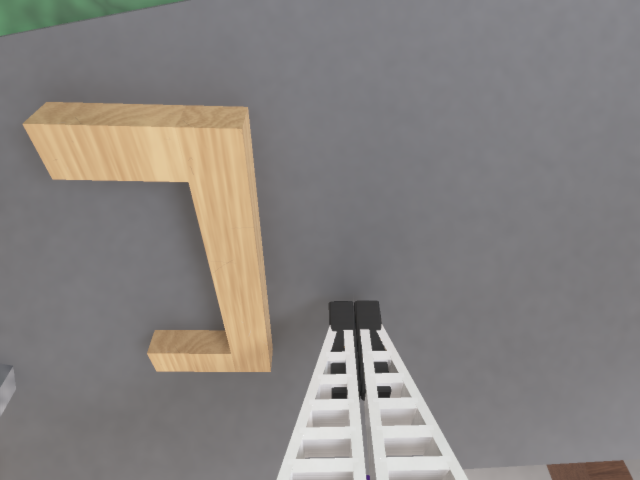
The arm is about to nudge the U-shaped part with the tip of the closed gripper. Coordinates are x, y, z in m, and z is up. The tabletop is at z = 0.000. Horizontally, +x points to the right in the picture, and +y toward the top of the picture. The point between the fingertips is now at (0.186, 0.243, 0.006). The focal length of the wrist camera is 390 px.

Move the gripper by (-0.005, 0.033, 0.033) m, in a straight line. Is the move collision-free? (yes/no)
yes

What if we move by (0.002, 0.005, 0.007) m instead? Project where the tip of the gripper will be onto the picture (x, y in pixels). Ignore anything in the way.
(361, 314)
